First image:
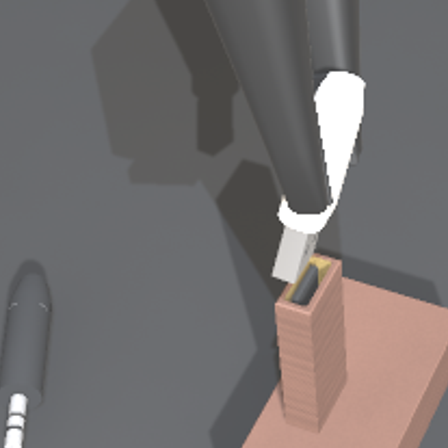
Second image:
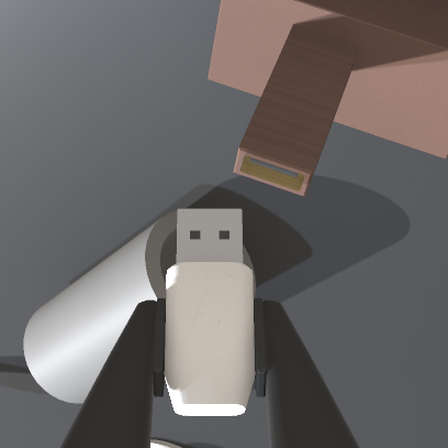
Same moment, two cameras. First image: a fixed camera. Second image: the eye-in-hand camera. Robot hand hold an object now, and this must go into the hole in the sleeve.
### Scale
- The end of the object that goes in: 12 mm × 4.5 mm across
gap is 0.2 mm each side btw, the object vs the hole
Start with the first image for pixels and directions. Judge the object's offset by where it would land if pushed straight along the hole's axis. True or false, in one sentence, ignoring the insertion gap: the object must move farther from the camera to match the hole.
True, it must move farther from the camera.

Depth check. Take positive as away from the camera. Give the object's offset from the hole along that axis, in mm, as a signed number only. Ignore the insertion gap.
-7.6
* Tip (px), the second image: (209, 213)
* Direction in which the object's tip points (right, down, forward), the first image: [-0.25, 0.84, 0.49]
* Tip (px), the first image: (292, 265)
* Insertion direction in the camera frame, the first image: [0.02, 0.70, 0.71]

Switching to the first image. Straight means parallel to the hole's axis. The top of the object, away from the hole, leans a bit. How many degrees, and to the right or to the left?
17° to the right

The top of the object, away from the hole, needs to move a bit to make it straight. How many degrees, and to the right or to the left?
17° to the left

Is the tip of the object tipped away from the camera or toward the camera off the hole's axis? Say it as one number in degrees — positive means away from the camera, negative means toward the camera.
-14
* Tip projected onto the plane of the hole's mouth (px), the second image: (231, 163)
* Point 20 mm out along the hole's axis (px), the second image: (240, 250)
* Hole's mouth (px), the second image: (271, 173)
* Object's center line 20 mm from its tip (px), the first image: (317, 174)
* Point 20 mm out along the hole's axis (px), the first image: (303, 209)
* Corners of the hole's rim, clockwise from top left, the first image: (309, 255), (332, 262), (306, 307), (283, 300)
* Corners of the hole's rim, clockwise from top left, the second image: (243, 154), (304, 175), (299, 191), (239, 171)

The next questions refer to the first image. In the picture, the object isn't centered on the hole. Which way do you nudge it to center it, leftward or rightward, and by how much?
Rightward, 2.8 mm
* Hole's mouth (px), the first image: (308, 280)
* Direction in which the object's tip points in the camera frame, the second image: [0.00, -0.89, 0.46]
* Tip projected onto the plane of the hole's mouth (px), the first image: (296, 312)
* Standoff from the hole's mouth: 13.5 mm

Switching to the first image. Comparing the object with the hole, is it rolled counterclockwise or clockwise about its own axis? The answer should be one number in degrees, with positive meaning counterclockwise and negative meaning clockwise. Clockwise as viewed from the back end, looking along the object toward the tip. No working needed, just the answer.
+6

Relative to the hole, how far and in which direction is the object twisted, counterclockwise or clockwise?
It's twisted 6° counterclockwise.
